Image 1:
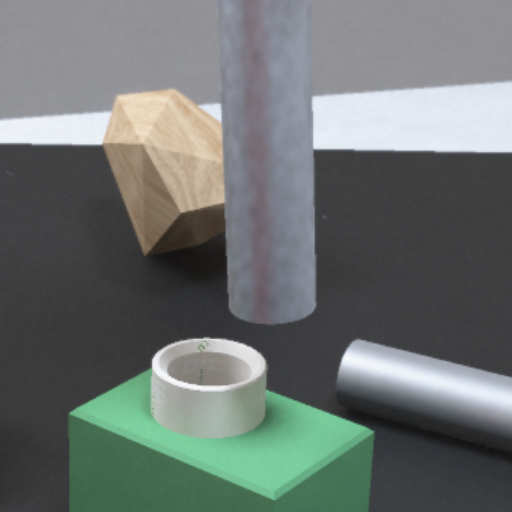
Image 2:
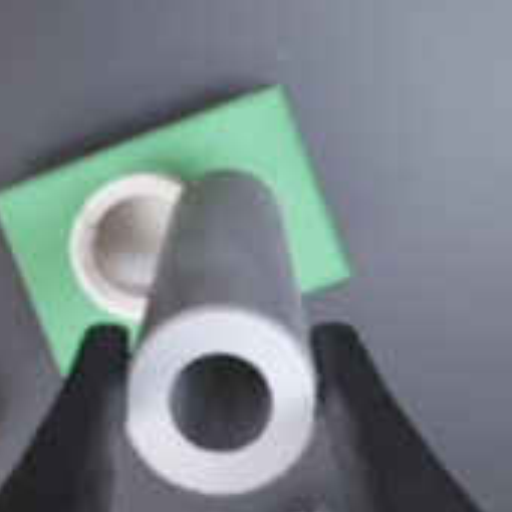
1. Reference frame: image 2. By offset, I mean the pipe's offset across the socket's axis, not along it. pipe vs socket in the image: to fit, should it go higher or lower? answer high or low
low
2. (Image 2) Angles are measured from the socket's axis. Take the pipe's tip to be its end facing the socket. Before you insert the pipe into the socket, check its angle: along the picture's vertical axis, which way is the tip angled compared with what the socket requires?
Up
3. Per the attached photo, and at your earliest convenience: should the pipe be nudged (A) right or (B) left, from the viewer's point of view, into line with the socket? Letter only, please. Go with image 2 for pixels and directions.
B
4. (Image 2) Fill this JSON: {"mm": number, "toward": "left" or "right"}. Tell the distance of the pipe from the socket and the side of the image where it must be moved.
{"mm": 14.6, "toward": "left"}
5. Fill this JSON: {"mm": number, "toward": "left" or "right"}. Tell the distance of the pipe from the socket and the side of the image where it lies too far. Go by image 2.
{"mm": 14.6, "toward": "right"}
